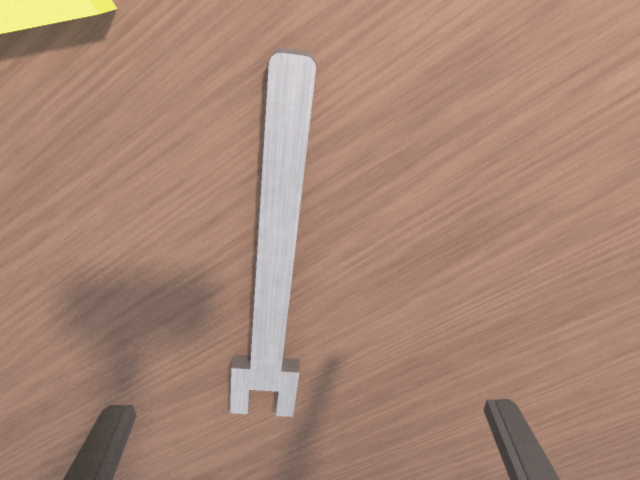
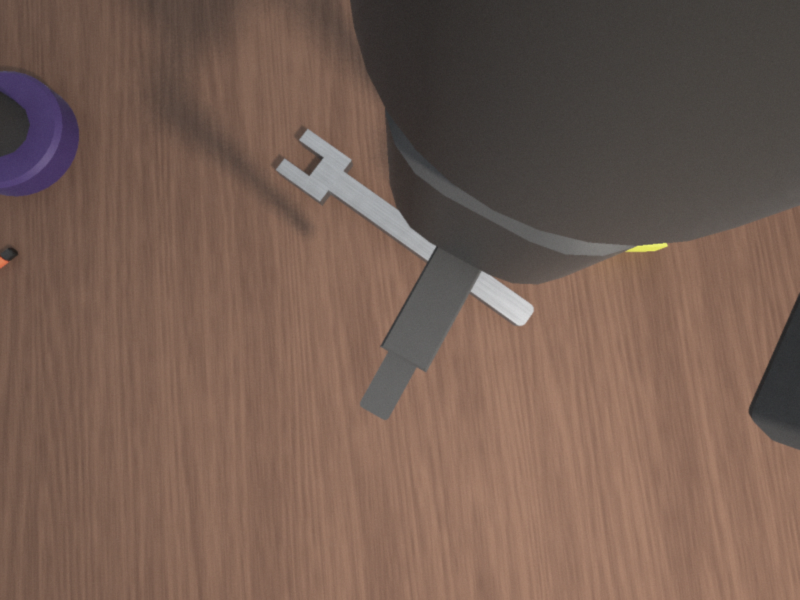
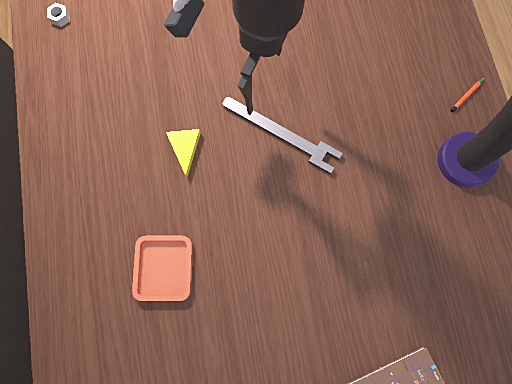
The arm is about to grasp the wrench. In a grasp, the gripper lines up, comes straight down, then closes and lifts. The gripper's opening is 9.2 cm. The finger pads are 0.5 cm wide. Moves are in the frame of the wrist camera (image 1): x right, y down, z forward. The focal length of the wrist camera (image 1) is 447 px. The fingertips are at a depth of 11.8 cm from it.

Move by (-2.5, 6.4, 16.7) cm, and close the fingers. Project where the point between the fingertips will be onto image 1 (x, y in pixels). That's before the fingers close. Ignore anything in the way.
(277, 408)

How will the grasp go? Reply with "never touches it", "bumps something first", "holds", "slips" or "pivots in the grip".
pivots in the grip

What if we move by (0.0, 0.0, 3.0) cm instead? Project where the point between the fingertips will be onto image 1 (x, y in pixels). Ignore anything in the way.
(312, 372)

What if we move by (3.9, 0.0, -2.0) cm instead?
(486, 438)

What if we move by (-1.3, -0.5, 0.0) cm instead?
(260, 386)

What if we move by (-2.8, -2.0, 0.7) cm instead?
(213, 324)

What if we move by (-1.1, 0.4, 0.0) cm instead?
(270, 420)

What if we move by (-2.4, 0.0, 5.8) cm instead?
(254, 351)

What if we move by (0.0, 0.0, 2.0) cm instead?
(312, 382)
